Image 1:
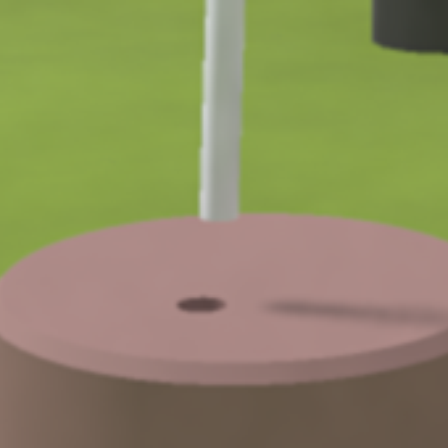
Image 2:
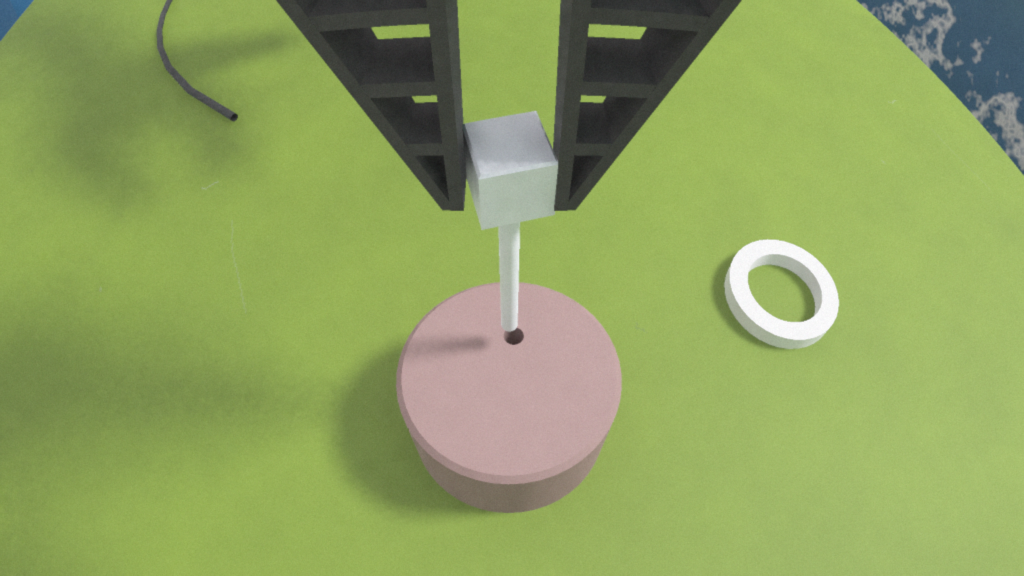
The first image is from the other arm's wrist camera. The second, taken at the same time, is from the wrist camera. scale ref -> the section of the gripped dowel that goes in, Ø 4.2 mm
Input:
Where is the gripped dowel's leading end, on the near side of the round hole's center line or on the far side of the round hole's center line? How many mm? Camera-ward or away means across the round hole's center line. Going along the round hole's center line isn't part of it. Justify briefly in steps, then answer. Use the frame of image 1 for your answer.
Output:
Image 1: bottom at (219, 217), round hole at (201, 304)
Image 2: bottom at (509, 324), round hole at (513, 335)
Let g be the gap along the axis, d the offset away from image 1's camera, and s the offset to the right in image 1
s ≈ 1.9 mm
In image 1 it looks 9.5 mm out along the axis: 0.95 g + 0.3 d = 9.5
In image 2 it looks 3.1 mm out along the axis: 0.5 g - 0.79 d - 0.35 s = 3.1
Solving: g = 9.6 mm, d = 1.3 mm
=> far side, 1.3 mm
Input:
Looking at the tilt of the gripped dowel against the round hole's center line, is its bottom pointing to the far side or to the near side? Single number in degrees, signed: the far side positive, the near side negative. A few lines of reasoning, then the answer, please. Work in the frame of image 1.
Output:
If it were straight, the gripped dowel would be seen about 75° from end-on
It's seen about 78° from end-on
Its rear end leans 78 - 75 = 3° to the far side, so its bottom points to the near side
=> -3
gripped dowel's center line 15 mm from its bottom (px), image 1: (223, 84)
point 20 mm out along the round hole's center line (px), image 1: (202, 128)
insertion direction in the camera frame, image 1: [-0.01, 1.00, 0.07]
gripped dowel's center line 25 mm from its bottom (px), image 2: (509, 272)
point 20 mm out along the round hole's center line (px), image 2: (514, 295)
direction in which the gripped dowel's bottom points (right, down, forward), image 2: [0.00, 0.51, 0.86]
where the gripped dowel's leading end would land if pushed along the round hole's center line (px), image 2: (509, 342)
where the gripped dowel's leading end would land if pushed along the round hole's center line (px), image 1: (218, 300)
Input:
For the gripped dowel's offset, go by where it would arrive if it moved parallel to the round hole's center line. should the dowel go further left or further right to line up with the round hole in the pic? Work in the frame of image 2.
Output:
further right
